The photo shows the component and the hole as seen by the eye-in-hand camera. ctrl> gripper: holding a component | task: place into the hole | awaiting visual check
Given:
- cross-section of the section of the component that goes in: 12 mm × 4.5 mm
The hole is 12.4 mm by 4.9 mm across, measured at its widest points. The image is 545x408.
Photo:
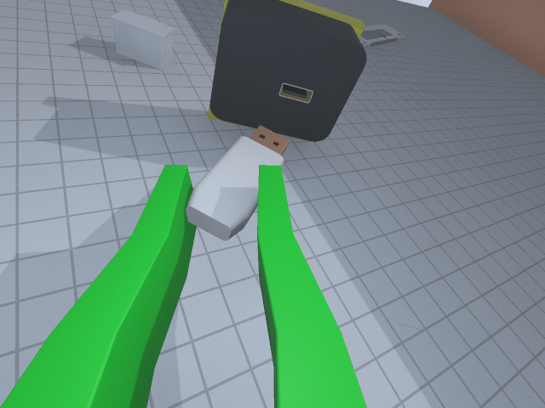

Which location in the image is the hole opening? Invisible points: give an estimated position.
(296, 93)
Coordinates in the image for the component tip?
(273, 137)
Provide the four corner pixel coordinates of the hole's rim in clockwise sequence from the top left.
(283, 83), (312, 91), (308, 102), (279, 94)
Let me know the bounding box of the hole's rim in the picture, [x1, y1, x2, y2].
[279, 83, 312, 102]
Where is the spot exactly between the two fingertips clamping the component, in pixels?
(226, 191)
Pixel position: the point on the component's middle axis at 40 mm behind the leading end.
(218, 208)
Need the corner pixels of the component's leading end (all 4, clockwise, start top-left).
(260, 124), (290, 140), (285, 149), (256, 134)
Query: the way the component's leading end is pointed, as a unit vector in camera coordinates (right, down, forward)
[0.37, -0.63, 0.68]
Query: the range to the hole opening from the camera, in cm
12.9 cm
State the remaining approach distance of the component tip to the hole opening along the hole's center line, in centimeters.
2.4 cm
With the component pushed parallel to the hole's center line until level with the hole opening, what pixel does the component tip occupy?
(272, 102)
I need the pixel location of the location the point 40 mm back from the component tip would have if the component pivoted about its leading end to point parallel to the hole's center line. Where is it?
(275, 226)
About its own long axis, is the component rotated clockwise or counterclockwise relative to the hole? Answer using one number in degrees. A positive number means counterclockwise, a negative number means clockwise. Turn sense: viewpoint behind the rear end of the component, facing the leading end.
-2
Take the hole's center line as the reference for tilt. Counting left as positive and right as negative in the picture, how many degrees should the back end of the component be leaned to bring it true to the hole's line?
-21°
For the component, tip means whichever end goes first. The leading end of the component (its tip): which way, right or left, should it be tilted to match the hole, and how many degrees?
Left, 21°
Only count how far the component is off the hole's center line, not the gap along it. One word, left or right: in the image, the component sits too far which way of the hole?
left
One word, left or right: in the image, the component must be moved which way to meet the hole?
right
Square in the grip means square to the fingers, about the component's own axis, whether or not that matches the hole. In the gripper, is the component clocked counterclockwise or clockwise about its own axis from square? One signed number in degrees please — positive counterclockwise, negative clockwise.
-18
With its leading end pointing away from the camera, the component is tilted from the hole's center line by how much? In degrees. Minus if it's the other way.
8
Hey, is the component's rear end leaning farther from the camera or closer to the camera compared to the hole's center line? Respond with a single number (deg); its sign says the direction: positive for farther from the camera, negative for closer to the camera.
-8
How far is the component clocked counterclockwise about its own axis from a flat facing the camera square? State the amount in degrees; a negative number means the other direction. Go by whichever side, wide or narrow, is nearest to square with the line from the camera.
13
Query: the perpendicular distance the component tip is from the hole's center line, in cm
1.0 cm
